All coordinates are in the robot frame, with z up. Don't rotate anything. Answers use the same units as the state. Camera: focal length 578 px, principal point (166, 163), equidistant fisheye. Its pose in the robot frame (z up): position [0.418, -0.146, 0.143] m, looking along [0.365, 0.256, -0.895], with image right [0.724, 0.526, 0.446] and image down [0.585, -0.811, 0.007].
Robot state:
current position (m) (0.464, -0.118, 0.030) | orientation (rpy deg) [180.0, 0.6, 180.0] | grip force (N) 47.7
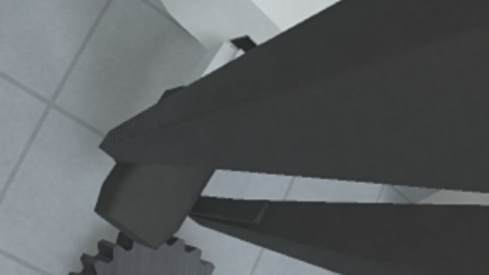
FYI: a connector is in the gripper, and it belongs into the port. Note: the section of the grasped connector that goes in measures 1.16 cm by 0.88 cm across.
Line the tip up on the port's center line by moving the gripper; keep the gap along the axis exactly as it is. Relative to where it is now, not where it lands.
(0.002, 0.000, 0.005)
